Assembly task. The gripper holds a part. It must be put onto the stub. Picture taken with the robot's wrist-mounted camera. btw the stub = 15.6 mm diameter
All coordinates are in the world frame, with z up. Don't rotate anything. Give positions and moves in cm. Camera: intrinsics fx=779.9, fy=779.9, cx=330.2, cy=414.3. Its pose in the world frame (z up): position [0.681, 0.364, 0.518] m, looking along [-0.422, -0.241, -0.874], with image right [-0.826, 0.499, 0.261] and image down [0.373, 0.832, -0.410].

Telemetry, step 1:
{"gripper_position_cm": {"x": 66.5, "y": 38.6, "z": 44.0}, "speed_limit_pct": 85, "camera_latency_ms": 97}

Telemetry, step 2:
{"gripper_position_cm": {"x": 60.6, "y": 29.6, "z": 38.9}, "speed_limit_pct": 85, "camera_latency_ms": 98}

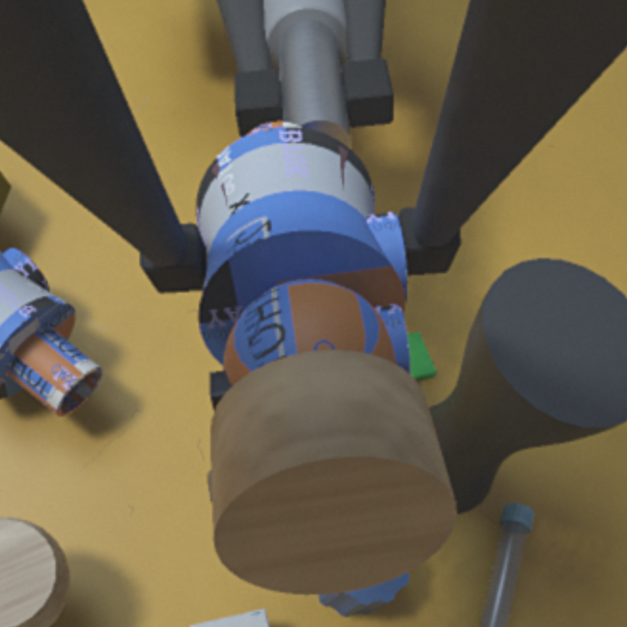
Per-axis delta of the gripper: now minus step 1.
{"x": -5.9, "y": -9.0, "z": -5.1}

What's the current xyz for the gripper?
{"x": 60.6, "y": 29.6, "z": 38.9}

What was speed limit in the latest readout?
85%
